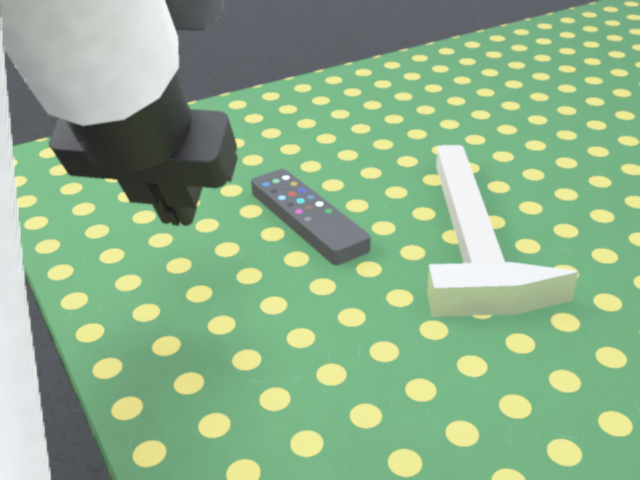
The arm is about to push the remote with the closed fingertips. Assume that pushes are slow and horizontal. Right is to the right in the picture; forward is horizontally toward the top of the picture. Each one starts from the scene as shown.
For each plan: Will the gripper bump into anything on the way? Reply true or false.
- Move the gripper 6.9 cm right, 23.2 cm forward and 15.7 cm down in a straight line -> true
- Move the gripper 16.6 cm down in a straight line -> true
